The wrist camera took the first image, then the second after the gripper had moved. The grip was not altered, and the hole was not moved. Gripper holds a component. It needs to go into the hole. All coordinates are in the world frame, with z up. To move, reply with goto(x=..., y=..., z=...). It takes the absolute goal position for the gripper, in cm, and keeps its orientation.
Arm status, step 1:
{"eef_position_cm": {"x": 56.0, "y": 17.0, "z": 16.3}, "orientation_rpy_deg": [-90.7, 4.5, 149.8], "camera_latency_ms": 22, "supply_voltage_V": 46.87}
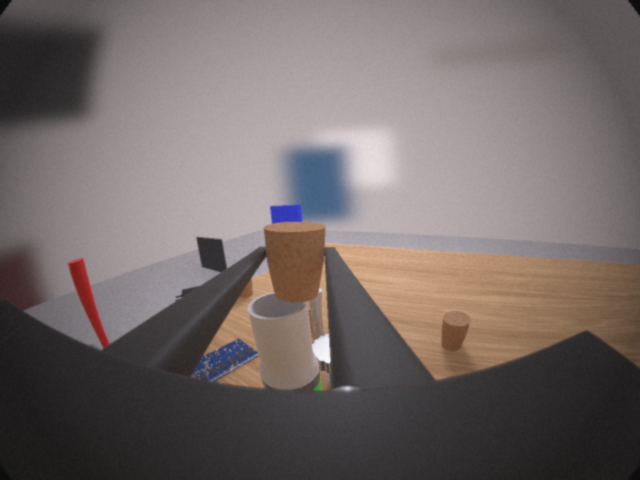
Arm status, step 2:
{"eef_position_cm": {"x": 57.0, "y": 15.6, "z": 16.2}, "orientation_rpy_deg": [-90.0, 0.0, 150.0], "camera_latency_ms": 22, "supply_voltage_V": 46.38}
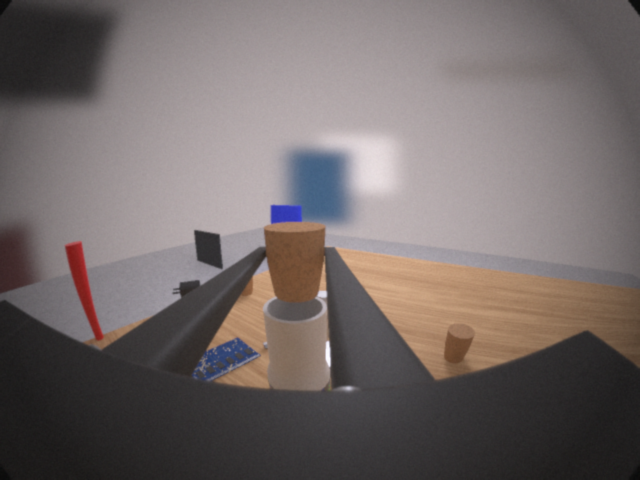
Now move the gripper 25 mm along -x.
goto(x=54.5, y=15.6, z=16.2)
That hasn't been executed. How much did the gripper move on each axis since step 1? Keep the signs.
{"x": 1.0, "y": -1.4, "z": -0.1}
